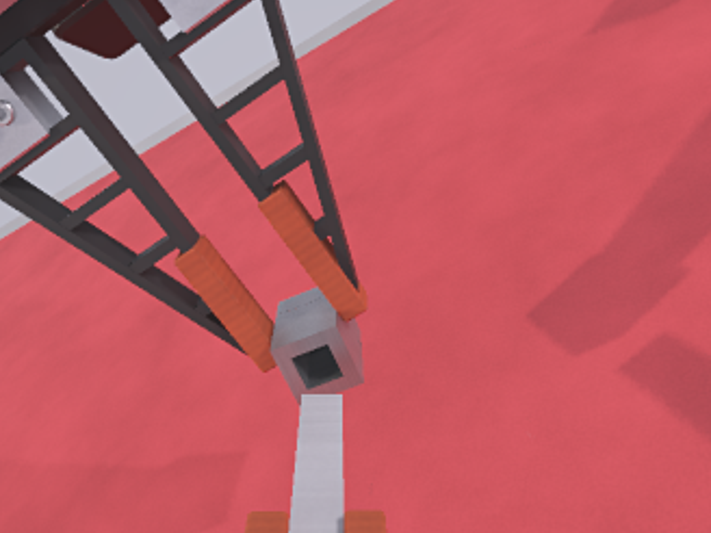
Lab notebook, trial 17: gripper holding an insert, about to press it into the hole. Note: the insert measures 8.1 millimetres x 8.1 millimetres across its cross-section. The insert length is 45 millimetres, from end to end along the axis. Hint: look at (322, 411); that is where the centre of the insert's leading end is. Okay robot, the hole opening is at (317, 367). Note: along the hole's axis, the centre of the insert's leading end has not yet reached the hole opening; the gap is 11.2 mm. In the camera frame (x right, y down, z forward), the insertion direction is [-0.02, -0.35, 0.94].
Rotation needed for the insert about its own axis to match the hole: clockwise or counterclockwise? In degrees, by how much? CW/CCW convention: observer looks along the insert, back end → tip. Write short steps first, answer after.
Across its tip, its midline runs from (302, 411) to (342, 411)
Matched to the hole, that would run from (304, 418) to (341, 404)
So it's rolled about 23° clockwise
Answer: counterclockwise, 23°

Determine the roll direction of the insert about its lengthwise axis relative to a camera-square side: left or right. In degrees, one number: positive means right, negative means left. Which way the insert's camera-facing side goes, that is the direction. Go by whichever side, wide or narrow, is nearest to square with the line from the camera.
-3

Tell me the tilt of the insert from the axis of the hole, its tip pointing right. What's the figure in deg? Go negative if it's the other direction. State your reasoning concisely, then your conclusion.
Tip at (322, 411)
30 mm back along its center line: (318, 518)
If it were straight, that would be at (318, 520)
The difference has a component of 1.0 px left
At about 6.21 px/mm, that's 1.0 / 6.21 = 0.2 mm
Its back end leans asin(0.2 / 30) = 0° that way
Answer: 0

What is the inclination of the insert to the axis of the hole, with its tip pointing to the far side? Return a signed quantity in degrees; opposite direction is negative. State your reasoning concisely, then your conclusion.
Tip at (322, 411)
30 mm back along its center line: (318, 518)
If it were straight, that would be at (318, 520)
The difference has a component of 1.5 px to the near side
At about 4.94 px/mm, that's 1.5 / 4.94 = 0.3 mm
Its back end leans asin(0.3 / 30) = 1° that way, so its tip points to the far side
Answer: +1

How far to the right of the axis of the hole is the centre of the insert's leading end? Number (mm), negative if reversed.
+1.4

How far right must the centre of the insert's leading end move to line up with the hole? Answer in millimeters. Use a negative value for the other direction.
-1.4

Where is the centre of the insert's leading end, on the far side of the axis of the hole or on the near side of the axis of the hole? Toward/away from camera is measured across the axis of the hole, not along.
far side

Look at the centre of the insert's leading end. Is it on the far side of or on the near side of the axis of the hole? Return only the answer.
far side

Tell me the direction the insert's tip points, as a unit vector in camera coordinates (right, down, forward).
[-0.01, -0.34, 0.94]

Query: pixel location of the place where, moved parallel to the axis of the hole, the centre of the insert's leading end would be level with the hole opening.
(323, 381)
